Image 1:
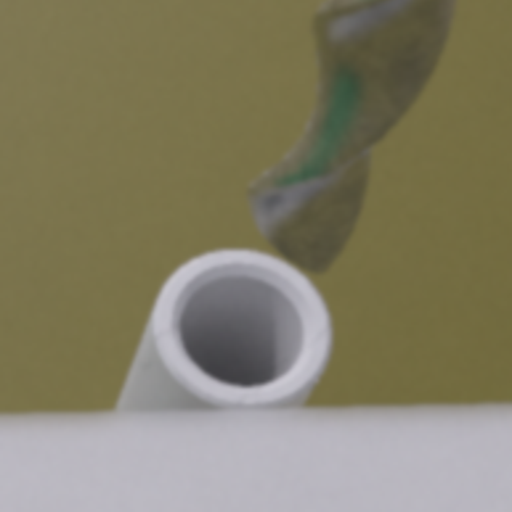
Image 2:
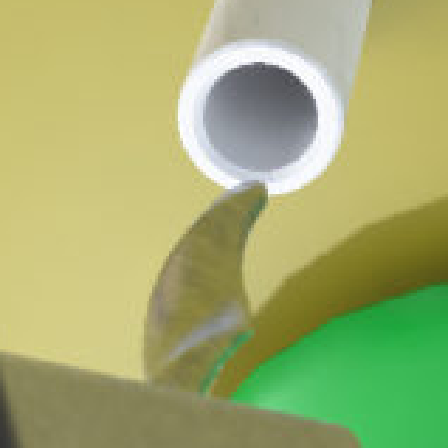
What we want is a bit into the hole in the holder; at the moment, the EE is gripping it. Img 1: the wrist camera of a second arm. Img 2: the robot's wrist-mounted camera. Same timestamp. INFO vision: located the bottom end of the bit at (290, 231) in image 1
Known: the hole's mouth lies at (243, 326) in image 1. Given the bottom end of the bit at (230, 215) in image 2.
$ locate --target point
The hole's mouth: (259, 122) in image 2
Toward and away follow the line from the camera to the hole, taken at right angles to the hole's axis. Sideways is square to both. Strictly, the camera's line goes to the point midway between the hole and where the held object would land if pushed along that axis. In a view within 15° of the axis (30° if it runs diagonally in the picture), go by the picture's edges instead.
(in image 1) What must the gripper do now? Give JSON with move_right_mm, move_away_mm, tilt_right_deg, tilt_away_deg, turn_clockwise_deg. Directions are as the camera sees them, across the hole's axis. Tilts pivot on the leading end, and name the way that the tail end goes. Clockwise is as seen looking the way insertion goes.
{"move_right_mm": 0.0, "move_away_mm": -0.1, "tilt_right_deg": 1, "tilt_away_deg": 0, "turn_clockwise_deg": 0}
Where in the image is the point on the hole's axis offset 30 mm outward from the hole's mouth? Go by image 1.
(347, 112)
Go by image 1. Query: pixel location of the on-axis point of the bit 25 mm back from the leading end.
(384, 17)
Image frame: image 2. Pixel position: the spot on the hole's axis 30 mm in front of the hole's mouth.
(197, 330)
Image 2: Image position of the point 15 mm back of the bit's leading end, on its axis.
(197, 332)
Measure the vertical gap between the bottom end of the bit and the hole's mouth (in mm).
14.7 mm
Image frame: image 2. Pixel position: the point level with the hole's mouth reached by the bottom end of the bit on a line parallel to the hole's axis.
(258, 122)
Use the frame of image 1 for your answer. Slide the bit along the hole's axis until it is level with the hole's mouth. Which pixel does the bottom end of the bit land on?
(244, 326)
